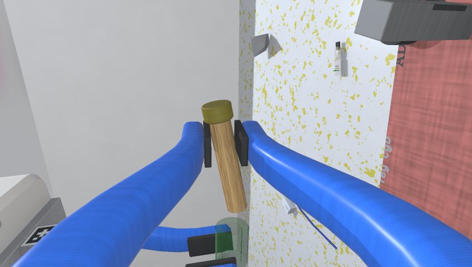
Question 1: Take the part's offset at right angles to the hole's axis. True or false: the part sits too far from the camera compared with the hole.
False
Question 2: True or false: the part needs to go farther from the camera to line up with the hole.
True
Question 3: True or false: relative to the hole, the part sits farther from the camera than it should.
False
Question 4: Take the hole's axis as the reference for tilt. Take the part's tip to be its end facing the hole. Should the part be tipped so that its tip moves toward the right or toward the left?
Its tip should move toward the left.
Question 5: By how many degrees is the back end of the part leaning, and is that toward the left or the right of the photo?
11°, toward the left.
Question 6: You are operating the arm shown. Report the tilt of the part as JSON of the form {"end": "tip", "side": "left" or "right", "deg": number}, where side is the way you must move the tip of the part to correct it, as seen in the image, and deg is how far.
{"end": "tip", "side": "left", "deg": 11}
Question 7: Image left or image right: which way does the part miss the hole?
Image right
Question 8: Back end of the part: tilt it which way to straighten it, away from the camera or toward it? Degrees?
Away from the camera, 2°
